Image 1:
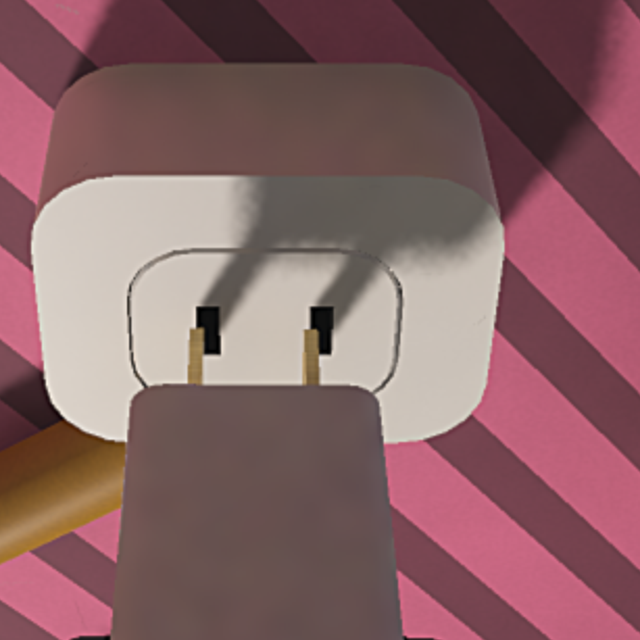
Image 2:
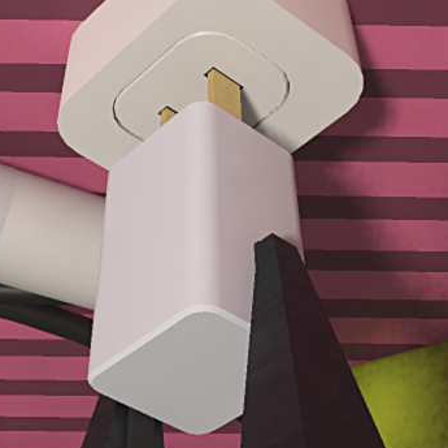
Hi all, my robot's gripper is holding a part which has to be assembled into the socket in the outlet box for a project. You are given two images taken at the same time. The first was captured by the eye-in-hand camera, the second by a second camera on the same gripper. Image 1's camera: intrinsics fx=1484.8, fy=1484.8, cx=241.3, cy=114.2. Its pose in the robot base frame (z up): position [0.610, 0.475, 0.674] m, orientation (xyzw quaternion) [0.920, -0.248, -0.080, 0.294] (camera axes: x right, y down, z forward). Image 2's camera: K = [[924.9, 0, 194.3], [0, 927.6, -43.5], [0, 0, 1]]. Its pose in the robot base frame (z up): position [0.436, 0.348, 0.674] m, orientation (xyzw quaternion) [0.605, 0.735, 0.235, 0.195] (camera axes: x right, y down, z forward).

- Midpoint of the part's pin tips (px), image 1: (253, 347)
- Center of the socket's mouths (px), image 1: (264, 331)
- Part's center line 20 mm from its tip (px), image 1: (254, 486)
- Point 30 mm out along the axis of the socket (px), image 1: (268, 549)
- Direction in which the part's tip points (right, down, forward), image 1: [0.00, -0.58, 0.81]
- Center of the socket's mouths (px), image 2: (200, 100)
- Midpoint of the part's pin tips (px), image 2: (199, 97)
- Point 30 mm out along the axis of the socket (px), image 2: (200, 236)
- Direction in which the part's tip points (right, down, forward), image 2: [0.00, -0.58, 0.81]
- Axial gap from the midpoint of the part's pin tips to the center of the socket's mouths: 0.12 cm
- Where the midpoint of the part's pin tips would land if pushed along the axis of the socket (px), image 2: (199, 93)
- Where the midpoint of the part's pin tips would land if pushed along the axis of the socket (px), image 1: (253, 339)
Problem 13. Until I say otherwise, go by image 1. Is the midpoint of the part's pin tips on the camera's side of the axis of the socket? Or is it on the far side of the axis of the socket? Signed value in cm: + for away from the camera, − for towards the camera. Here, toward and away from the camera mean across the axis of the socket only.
0.13
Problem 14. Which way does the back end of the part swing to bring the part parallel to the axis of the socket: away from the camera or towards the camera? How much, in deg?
0°
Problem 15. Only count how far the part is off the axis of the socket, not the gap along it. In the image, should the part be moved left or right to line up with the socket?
Right
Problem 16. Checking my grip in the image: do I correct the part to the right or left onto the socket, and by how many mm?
Right, 1.3 mm
